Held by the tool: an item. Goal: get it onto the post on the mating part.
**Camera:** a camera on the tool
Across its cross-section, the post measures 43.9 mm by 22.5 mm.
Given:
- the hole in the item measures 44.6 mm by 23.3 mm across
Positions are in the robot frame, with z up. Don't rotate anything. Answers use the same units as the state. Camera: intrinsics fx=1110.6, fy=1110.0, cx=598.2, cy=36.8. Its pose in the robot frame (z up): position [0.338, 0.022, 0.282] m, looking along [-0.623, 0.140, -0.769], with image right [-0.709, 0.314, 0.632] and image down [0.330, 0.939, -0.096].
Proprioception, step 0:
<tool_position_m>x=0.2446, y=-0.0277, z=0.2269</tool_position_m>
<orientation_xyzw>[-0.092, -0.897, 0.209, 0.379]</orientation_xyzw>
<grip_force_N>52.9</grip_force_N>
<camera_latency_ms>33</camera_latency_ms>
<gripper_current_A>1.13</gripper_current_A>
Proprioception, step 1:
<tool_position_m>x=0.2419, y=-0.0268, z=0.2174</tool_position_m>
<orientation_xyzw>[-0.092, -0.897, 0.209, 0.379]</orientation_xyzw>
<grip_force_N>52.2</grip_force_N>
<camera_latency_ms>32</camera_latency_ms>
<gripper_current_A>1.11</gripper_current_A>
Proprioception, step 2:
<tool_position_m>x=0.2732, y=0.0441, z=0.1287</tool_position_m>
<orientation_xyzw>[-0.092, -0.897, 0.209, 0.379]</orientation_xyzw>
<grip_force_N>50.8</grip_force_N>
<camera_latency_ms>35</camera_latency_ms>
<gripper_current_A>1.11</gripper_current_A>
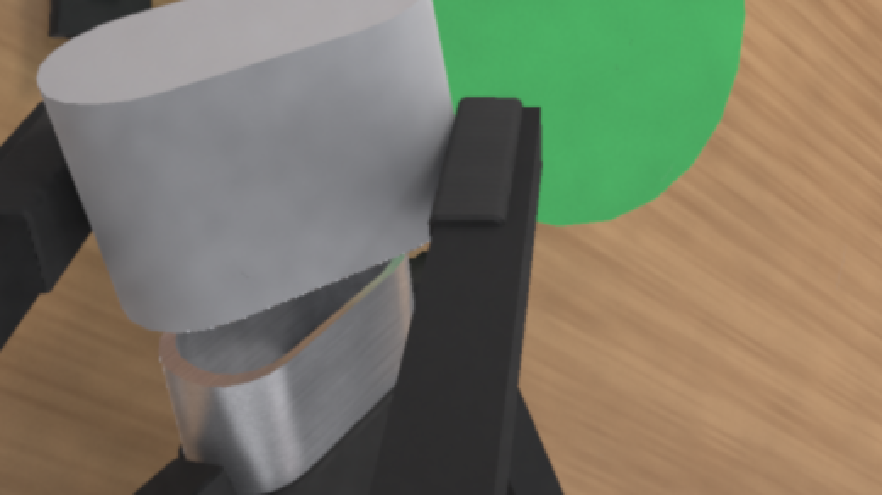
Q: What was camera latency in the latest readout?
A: 35 ms
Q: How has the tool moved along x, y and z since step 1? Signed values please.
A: x=0.0313, y=0.0709, z=-0.0887
